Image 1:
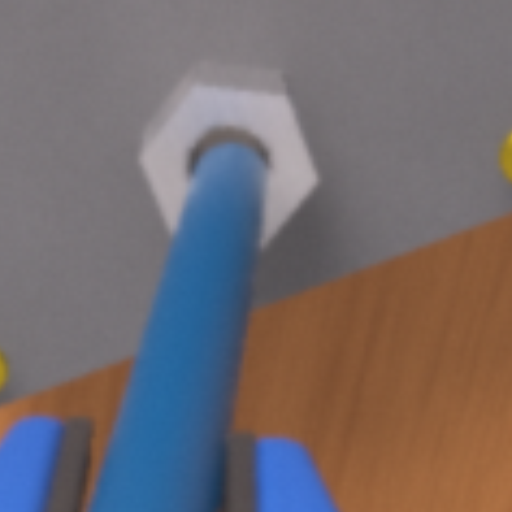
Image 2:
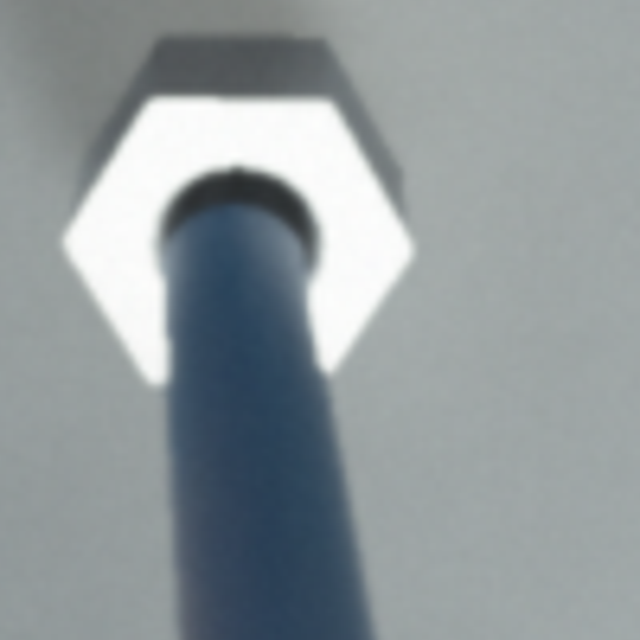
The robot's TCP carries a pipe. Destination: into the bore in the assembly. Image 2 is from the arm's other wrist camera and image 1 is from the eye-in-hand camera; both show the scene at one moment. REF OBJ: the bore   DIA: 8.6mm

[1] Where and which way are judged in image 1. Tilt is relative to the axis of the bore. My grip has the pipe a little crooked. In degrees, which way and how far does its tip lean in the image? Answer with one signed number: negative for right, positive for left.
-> -4°
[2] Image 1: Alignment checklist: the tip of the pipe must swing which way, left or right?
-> left
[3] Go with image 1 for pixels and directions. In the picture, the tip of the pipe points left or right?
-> right
